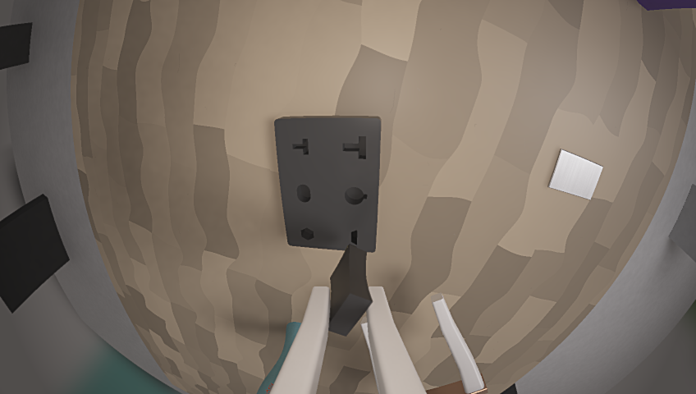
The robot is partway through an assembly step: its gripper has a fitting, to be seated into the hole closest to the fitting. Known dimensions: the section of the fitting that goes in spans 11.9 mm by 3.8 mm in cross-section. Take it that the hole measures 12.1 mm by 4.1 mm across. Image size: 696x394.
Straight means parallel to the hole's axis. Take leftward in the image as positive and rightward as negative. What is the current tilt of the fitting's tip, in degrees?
7°
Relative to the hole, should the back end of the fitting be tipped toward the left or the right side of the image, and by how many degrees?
Toward the left side, 7 degrees
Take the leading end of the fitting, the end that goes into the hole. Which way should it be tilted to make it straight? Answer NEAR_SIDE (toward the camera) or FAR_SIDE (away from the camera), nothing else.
NEAR_SIDE
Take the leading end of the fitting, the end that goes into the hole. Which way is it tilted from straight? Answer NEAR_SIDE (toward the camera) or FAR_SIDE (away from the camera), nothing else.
FAR_SIDE
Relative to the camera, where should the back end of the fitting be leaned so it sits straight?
Away from the camera
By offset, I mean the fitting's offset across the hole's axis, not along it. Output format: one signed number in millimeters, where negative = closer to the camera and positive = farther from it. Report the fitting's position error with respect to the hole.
2
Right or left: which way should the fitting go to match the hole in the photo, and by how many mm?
Right, 3 mm
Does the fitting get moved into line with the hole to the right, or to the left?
right
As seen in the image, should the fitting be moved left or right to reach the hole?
Right
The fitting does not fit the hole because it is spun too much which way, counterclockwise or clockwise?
clockwise
